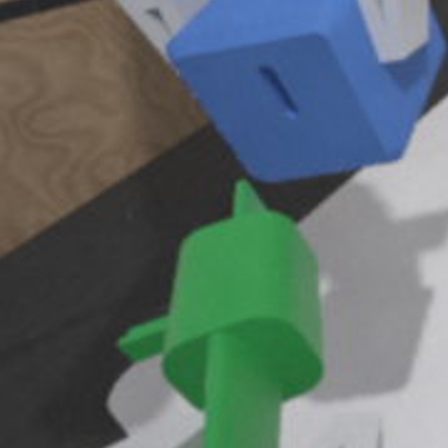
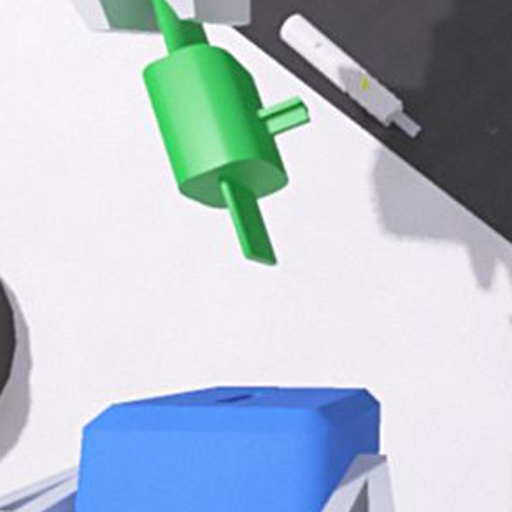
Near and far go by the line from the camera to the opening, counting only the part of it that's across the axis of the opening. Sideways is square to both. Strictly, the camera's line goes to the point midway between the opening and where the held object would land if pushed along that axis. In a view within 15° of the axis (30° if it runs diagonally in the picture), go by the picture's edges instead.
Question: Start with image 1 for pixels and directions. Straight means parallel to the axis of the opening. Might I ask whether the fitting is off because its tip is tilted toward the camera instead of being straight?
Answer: No
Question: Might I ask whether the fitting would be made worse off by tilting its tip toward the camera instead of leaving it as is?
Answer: No
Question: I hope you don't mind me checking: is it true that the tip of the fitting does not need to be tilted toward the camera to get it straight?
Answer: No
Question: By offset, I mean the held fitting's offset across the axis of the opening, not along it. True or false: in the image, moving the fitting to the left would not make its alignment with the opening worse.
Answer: True
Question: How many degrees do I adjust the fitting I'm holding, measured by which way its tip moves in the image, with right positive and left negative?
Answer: 14°
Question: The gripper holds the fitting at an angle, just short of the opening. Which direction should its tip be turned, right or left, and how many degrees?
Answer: Right, 14 degrees
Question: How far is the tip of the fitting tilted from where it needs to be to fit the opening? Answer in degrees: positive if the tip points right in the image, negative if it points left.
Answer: -14°
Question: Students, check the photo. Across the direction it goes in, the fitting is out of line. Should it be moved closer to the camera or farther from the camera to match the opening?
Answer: Closer
